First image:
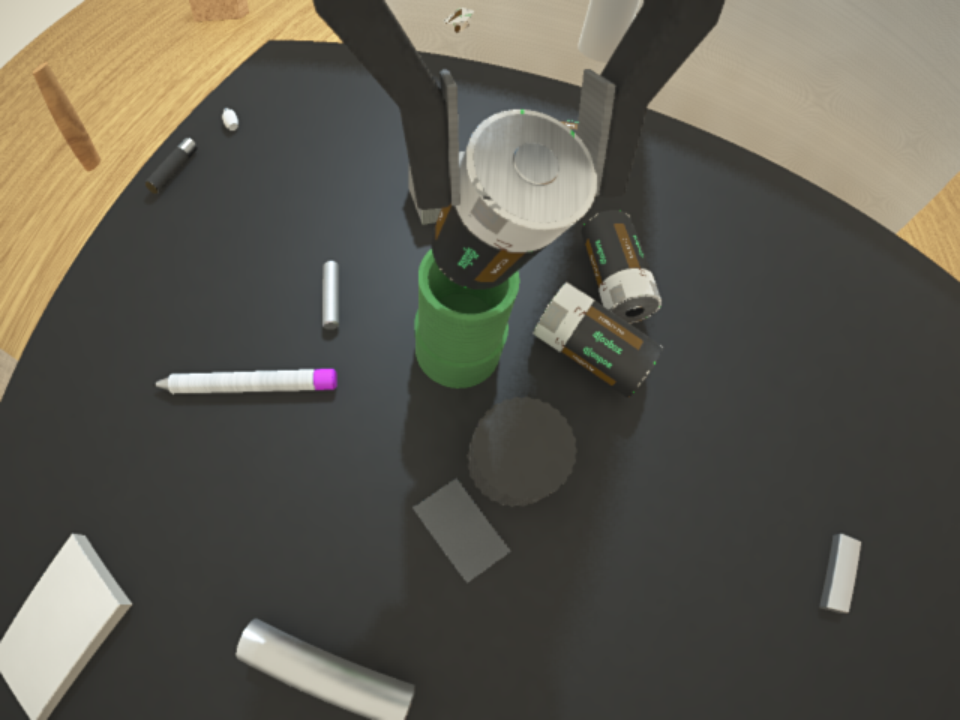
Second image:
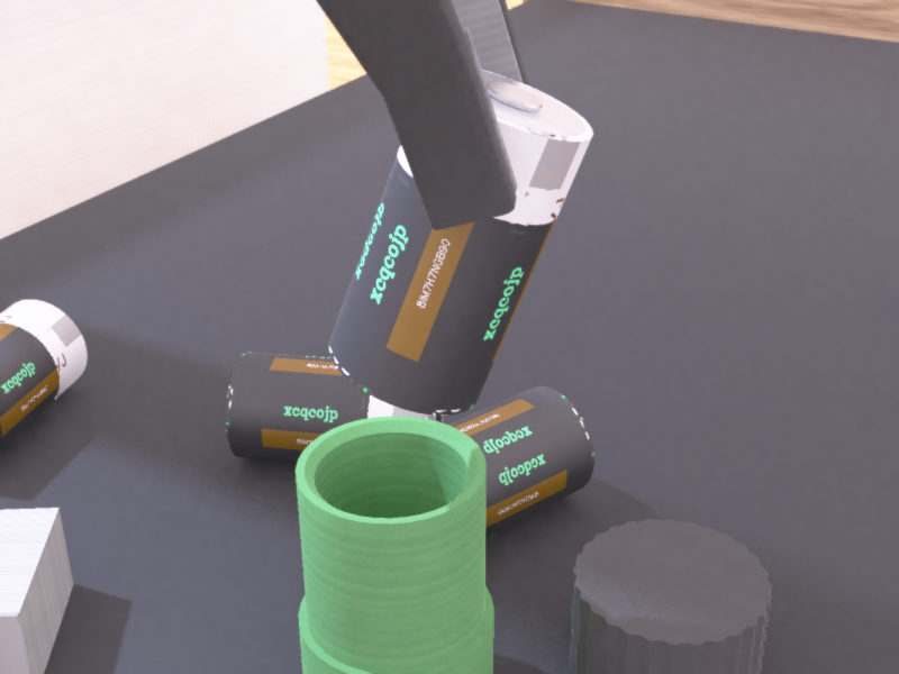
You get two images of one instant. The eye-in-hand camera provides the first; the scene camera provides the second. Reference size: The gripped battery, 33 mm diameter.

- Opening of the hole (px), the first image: (469, 275)
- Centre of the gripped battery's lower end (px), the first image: (476, 245)
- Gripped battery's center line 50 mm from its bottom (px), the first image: (520, 184)
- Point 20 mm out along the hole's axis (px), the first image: (474, 245)
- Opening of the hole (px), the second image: (391, 466)
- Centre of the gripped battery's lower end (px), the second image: (403, 370)
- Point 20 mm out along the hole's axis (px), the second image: (388, 386)
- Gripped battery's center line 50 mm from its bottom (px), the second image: (490, 152)
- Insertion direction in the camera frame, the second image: [0.01, 0.88, 0.47]
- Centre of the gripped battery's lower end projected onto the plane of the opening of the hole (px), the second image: (406, 467)
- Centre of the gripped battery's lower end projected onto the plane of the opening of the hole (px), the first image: (470, 282)

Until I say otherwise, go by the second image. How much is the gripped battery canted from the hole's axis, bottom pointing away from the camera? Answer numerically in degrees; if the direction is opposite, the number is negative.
-1

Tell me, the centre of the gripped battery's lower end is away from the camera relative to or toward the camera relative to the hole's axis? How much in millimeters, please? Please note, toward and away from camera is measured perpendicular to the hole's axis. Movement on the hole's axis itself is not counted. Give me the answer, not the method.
Toward, 0.6 mm

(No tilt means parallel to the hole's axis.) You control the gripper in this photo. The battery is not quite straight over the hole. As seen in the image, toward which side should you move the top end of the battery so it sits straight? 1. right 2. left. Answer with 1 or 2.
2

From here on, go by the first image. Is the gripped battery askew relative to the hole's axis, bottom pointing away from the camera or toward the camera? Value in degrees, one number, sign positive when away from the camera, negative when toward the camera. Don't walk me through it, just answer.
18

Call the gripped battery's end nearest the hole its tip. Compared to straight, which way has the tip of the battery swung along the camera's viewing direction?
Away from the camera
